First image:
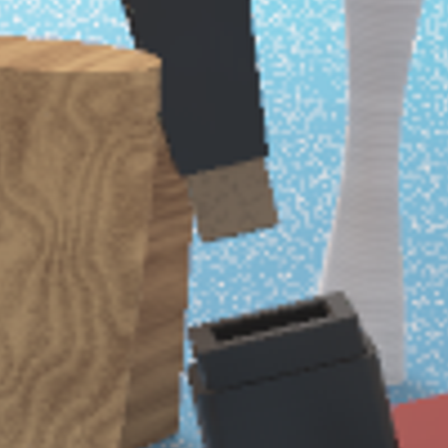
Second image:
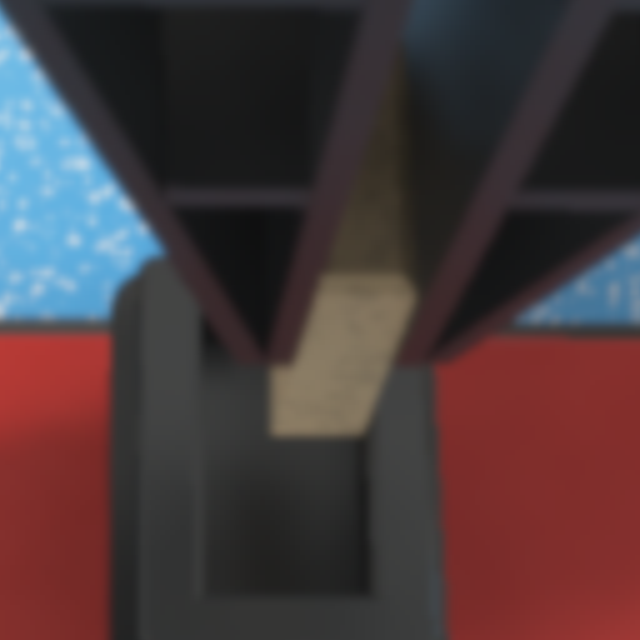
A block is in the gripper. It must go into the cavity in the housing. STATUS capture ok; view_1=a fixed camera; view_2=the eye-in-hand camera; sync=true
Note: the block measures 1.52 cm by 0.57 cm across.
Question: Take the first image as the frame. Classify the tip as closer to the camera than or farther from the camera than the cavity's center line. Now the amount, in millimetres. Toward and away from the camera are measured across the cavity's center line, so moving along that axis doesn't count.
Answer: 0.1 mm farther
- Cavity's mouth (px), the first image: (271, 320)
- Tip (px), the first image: (239, 233)
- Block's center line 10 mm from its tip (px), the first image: (228, 182)
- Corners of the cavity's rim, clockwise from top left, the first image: (211, 326), (322, 300), (331, 314), (219, 341)
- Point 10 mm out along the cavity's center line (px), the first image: (259, 270)
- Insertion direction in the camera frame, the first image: [0.23, 0.97, 0.10]
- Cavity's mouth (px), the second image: (285, 448)
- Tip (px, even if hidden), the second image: (313, 328)
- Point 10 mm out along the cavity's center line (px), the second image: (299, 400)
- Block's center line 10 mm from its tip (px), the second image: (330, 265)
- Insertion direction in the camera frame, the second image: [-0.05, 0.27, 0.96]
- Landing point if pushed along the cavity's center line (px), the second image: (287, 420)
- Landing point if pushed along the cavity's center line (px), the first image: (260, 323)
